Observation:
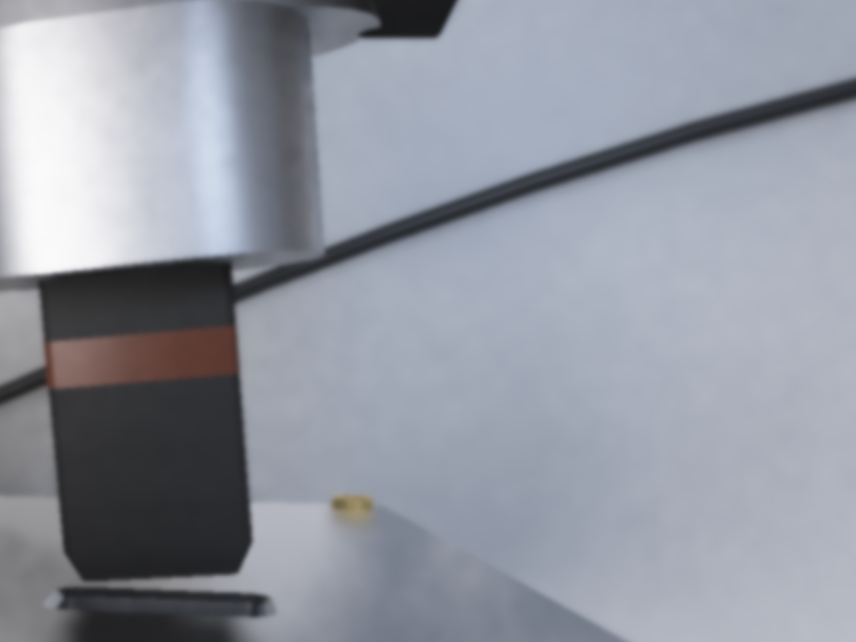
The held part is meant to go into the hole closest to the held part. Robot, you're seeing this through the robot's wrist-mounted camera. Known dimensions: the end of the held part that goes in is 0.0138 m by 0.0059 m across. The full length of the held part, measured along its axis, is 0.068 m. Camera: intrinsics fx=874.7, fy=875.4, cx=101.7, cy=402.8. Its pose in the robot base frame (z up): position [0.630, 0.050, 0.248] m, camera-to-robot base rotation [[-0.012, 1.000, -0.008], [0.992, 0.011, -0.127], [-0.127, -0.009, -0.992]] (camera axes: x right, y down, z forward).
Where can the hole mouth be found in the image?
(160, 600)
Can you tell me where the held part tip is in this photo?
(161, 569)
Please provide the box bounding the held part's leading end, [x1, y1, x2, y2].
[80, 556, 239, 582]
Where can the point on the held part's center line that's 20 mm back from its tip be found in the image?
(138, 301)
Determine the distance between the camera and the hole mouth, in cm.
6.3 cm
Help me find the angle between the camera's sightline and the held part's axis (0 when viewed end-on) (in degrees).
74
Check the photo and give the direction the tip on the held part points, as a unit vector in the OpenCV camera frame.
[0.09, 0.99, 0.08]
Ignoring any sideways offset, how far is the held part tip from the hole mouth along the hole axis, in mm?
1.4 mm
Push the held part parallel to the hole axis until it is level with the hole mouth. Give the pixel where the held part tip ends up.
(161, 588)
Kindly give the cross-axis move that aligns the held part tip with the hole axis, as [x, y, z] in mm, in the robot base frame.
[0.0, 0.2, 4.1]
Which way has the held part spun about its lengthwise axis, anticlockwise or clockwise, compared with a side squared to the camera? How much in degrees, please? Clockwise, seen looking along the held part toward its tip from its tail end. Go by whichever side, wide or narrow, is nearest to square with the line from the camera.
5 deg clockwise
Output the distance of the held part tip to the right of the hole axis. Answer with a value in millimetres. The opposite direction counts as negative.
0.1
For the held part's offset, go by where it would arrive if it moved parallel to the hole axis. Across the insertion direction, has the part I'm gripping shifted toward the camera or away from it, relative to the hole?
It has shifted away from the camera.
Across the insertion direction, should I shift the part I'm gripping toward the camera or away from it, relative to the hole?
I should shift it toward the camera.
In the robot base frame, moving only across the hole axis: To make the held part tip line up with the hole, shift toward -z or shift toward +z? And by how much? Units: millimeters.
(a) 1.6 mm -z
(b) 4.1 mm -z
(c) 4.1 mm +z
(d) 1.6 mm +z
c
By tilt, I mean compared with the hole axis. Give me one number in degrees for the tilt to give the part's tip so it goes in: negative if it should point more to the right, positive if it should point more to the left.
+5°
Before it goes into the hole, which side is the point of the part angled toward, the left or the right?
It's angled toward the right.
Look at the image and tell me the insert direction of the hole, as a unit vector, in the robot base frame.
[1.00, 0.00, 0.00]
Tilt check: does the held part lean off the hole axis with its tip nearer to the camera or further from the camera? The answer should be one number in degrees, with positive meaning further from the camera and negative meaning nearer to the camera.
5
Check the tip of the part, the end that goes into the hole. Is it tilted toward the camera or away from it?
Away from it
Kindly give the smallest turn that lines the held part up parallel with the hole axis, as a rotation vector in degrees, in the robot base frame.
[0, -6, -5]
